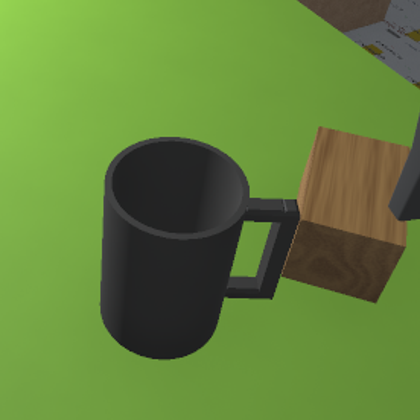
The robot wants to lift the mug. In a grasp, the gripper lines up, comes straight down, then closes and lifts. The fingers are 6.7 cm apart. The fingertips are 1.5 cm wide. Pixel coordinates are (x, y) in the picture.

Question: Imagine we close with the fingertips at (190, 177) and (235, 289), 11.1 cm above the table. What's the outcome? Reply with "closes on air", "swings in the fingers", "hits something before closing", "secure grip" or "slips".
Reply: closes on air
